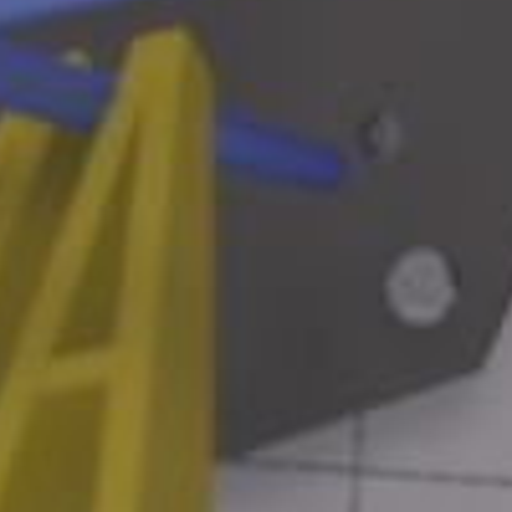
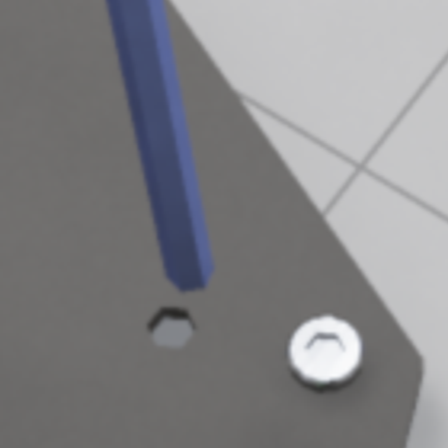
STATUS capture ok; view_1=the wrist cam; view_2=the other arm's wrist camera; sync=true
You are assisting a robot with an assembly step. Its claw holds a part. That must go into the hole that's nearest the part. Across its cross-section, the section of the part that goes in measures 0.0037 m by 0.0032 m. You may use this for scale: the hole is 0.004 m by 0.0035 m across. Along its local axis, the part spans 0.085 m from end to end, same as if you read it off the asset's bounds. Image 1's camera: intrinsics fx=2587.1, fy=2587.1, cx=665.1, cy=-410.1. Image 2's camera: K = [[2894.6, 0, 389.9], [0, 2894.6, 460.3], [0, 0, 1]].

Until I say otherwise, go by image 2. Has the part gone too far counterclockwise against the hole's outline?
Yes
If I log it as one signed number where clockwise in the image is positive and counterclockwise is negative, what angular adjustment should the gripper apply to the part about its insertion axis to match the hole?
15°
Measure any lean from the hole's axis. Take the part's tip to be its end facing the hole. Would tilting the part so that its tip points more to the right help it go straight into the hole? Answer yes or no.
no
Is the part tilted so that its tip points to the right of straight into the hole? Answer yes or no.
yes
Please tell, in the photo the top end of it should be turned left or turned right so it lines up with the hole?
right
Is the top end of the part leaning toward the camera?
No
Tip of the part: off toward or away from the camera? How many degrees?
Toward, 6°
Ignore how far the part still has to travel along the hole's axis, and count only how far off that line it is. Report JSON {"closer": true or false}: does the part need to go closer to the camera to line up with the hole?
{"closer": false}
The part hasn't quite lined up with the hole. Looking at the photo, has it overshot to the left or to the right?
It has overshot to the right.
